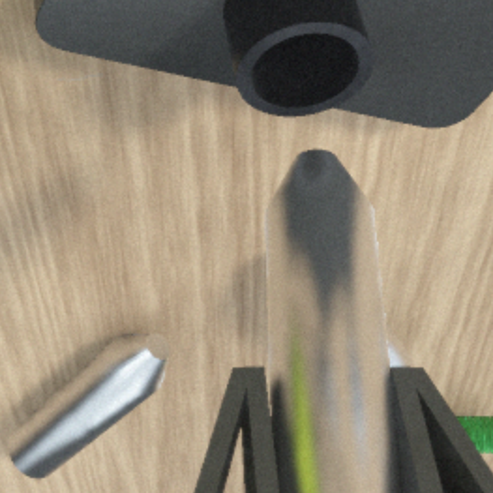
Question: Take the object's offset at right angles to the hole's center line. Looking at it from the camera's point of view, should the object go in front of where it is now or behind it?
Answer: front

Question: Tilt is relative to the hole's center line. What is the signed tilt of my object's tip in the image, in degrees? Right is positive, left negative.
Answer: 8°

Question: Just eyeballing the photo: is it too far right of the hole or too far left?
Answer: It's too far left.

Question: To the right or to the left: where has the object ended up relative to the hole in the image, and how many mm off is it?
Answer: To the left, 1.3 mm
